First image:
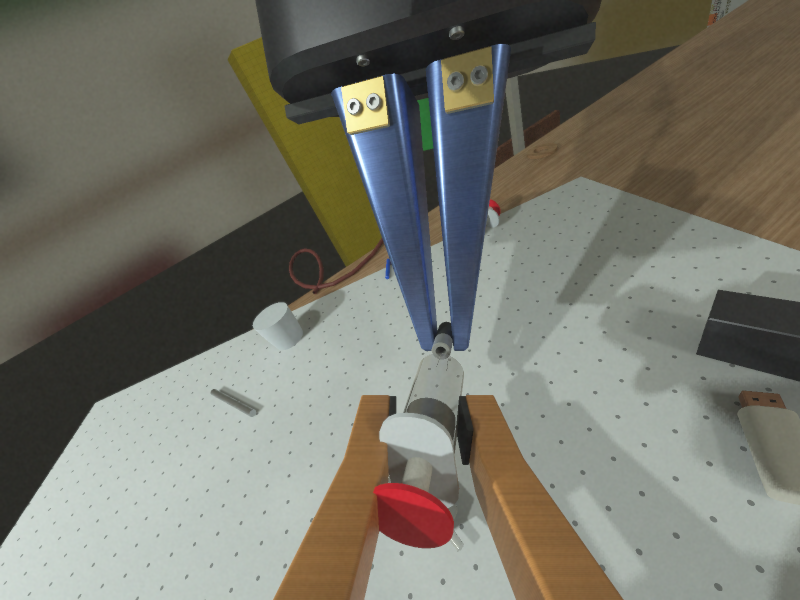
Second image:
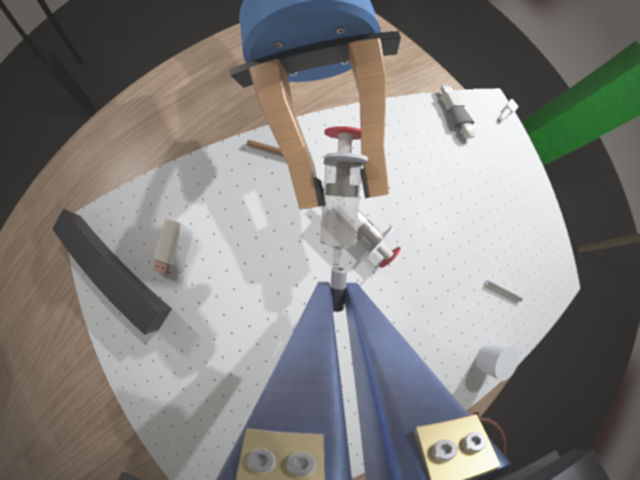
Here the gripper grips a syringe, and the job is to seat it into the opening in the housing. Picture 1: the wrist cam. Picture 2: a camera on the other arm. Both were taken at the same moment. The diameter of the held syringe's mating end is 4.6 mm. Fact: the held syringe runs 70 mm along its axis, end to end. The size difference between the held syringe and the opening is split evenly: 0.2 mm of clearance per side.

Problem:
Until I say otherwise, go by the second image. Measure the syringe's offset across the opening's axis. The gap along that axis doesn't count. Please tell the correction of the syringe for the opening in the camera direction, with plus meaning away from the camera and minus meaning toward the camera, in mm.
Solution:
-1.1 mm

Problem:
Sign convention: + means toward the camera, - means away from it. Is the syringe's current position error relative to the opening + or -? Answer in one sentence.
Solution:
The error is -.

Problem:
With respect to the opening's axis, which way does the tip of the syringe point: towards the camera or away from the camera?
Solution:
towards

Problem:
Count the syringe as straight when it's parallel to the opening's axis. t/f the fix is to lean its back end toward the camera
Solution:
true

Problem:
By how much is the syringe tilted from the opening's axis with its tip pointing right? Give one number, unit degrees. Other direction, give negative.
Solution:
-1
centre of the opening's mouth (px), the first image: (441, 351)
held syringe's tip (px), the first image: (444, 356)
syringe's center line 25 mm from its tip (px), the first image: (435, 395)
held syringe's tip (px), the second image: (336, 264)
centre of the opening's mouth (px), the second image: (339, 269)
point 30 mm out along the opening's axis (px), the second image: (343, 212)
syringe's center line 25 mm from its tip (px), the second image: (340, 217)
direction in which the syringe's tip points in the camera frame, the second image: [-0.07, 0.99, 0.14]
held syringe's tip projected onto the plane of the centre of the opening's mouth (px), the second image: (336, 268)
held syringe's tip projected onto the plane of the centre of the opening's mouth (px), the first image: (445, 354)
